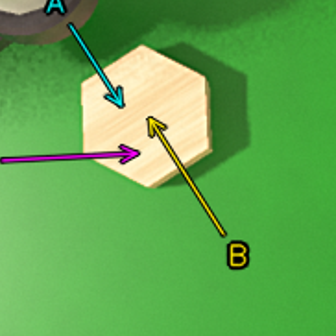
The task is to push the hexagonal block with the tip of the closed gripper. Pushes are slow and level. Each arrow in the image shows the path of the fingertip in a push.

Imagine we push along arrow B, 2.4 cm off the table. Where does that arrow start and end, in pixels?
From (223, 234) to (150, 119)

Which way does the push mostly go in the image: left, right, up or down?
up

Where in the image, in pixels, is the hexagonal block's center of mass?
(148, 117)

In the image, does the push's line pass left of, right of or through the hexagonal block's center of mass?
Through it

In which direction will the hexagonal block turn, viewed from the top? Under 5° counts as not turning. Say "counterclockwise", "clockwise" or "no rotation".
no rotation
